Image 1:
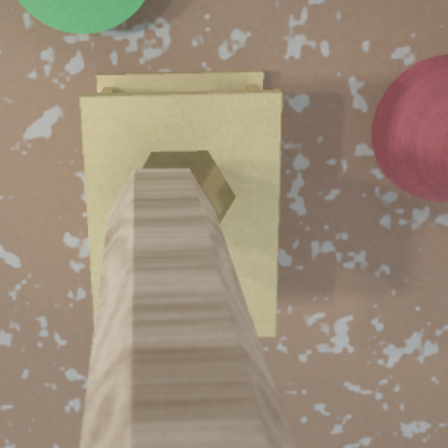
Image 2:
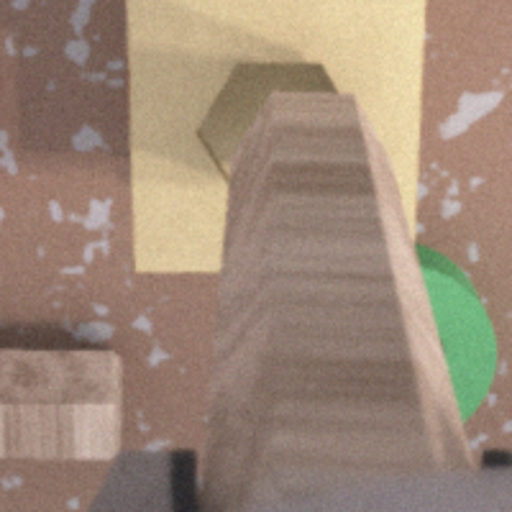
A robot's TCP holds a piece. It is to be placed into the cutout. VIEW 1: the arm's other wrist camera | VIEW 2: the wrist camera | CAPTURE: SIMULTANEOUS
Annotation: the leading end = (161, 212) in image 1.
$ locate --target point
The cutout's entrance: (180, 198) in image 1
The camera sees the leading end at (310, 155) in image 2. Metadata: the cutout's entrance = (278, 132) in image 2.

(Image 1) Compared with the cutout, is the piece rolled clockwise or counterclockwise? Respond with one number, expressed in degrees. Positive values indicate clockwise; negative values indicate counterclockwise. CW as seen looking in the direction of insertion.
1

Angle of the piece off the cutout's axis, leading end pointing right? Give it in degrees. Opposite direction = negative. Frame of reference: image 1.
-3
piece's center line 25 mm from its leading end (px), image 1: (166, 251)
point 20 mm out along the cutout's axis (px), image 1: (181, 224)
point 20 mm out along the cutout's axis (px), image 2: (285, 172)
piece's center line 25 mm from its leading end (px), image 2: (315, 214)
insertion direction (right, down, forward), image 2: [0.03, -0.29, 0.95]
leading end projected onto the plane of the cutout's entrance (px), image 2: (305, 132)
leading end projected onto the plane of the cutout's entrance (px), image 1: (162, 197)
